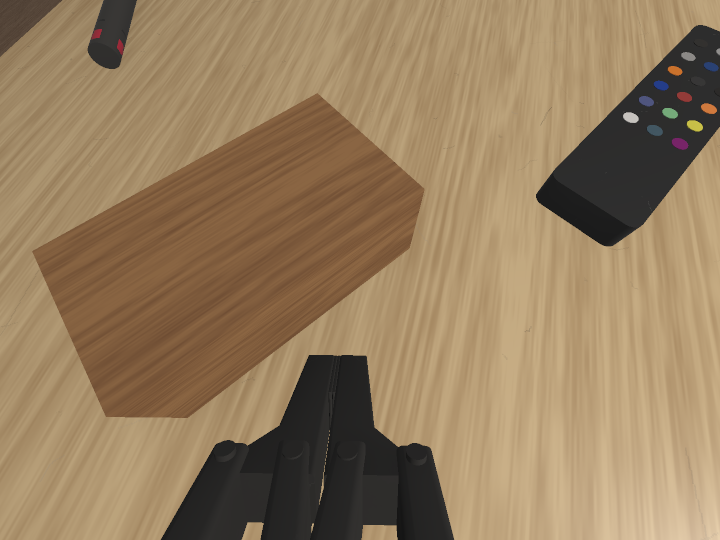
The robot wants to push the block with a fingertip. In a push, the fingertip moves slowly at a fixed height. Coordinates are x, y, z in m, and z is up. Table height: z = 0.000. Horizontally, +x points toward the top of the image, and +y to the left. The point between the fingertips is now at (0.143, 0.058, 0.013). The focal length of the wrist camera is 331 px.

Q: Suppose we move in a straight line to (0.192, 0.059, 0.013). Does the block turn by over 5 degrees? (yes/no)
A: yes

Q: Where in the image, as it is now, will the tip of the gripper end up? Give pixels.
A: (340, 250)

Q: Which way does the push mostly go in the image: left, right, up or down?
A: up
